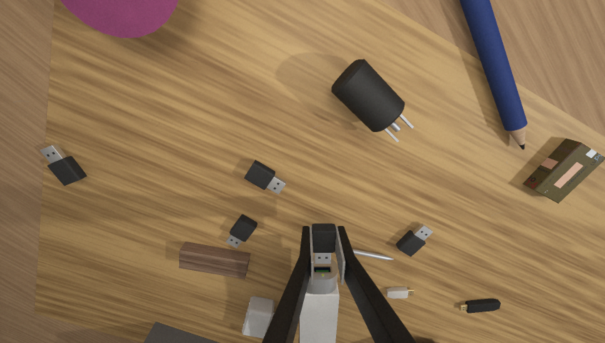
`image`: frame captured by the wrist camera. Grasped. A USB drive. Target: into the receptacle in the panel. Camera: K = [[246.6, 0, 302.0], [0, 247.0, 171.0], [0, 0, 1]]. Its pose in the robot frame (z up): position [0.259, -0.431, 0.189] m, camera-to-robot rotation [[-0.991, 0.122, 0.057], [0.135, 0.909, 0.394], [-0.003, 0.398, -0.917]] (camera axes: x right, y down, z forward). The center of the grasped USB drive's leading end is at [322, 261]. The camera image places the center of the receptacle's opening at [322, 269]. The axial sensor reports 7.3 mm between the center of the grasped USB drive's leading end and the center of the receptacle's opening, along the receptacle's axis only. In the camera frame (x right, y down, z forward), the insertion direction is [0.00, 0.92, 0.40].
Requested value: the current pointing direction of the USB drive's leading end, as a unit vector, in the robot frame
[0.13, 0.99, 0.00]
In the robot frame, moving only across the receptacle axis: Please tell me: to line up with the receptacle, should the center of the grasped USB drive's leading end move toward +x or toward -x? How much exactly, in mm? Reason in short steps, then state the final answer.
Move to the right ≈ 0.1 mm, along [-0.99, 0.13, 0.10]
Move further from the camera ≈ -0.7 mm, along [-0.10, 0.01, -0.99]
x: 0.1 × -0.99 + -0.7 × -0.1 = 0.0 mm
Answer: 0.0 mm
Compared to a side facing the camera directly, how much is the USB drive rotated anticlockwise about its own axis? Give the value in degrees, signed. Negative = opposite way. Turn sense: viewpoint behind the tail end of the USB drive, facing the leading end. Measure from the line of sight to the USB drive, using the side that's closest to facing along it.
6
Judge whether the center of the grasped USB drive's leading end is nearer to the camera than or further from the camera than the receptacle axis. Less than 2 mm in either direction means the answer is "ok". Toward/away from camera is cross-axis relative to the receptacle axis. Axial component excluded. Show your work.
Leading end at [322, 261], receptacle at [322, 269]
Gap along the axis ≈ 7.3 mm
Pushed straight in, it lands at [322, 268]
Its miss has a component of 0.7 px further from the camera
Scale that way ≈ 0.99 px/mm
Offset = 0.7 / 0.99 = 0.7 mm
Answer: ok
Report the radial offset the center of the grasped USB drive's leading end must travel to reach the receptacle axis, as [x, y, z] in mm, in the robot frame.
[-0.1, 0.0, 0.7]
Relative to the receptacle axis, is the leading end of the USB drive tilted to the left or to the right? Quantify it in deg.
0°
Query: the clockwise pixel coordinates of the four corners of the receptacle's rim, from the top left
[313, 266], [330, 267], [330, 272], [314, 272]
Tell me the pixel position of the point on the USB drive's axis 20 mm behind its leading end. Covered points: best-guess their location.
[323, 240]
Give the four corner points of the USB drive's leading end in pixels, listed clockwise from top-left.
[314, 259], [330, 259], [330, 263], [314, 263]
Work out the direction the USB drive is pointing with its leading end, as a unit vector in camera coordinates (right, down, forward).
[0.00, 0.92, 0.40]
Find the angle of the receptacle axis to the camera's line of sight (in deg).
45
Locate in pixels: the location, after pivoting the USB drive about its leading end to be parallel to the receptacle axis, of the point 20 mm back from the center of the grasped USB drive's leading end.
[323, 240]
